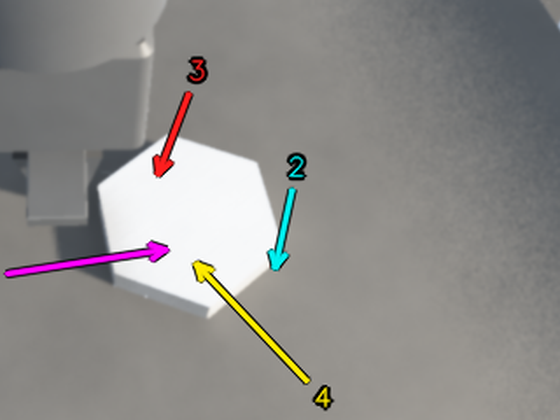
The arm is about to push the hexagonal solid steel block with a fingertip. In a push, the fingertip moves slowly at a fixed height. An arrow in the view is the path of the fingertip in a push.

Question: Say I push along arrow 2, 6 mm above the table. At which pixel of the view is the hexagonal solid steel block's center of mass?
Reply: [186, 223]

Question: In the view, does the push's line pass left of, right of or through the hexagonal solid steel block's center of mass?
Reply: Right of it

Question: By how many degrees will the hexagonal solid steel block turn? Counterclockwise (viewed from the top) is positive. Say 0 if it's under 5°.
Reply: -17
